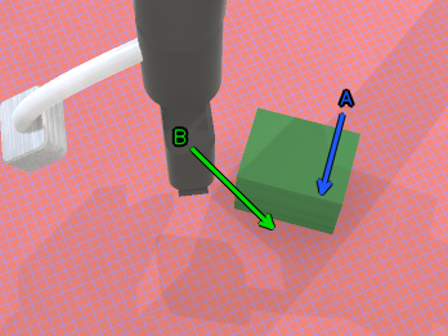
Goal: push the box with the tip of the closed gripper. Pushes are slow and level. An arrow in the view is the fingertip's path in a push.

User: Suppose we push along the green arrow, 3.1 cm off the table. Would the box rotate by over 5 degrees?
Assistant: Yes
